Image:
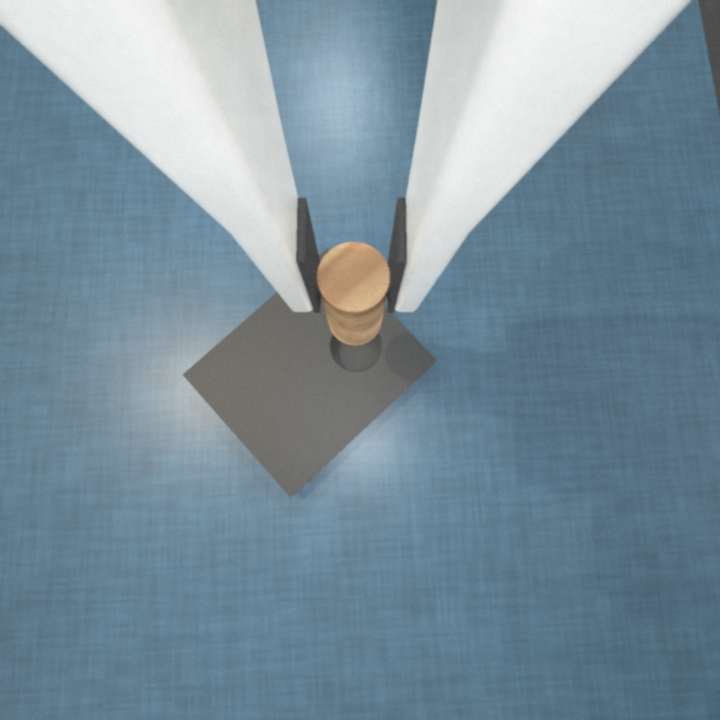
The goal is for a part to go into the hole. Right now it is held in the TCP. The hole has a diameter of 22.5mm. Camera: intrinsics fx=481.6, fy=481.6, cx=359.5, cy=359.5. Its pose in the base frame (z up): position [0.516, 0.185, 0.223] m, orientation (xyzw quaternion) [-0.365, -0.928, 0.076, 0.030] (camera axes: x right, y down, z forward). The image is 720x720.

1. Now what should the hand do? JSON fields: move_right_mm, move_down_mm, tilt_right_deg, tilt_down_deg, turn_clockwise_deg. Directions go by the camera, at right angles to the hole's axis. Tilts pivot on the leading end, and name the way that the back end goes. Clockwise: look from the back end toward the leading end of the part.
{"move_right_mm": -0.1, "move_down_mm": -0.3, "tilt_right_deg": 0, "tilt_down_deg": 0, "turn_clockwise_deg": 0}

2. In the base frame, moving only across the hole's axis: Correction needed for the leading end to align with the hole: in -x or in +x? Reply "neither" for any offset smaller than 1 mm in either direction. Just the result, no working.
neither

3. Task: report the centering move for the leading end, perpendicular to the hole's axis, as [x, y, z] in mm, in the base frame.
[-0.1, -0.3, 0.0]

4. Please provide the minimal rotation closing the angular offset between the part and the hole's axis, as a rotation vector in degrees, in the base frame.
[0, 0, 0]

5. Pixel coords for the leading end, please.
(355, 319)

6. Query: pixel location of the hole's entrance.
(355, 345)

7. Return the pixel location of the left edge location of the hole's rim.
(330, 345)

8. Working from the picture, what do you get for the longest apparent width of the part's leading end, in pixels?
53

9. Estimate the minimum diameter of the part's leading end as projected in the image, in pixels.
52

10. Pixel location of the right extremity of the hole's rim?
(380, 345)

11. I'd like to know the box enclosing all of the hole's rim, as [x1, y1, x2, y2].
[330, 321, 380, 370]

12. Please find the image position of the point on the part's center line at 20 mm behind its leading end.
(354, 303)

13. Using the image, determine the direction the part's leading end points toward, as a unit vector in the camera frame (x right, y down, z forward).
[0.00, 0.16, 0.99]

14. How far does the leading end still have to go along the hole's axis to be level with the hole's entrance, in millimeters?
Hard to tell from nearly end-on: probably 43 to 66 mm. A side view would help.

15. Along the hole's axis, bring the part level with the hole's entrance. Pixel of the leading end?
(356, 346)
